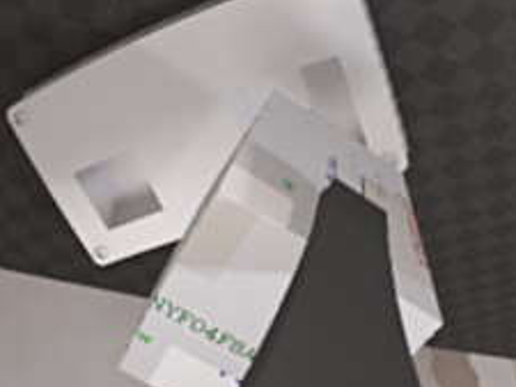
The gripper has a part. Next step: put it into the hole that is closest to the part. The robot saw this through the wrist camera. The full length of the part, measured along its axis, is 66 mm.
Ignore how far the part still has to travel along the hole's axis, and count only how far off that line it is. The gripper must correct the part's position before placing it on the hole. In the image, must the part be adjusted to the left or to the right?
To the left
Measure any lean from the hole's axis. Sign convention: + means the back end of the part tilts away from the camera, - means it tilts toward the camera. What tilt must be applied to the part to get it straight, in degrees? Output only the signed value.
+7
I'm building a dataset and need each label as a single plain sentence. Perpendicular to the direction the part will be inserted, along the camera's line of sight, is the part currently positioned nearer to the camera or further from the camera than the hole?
It is positioned nearer to the camera.
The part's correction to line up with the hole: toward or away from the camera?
Away
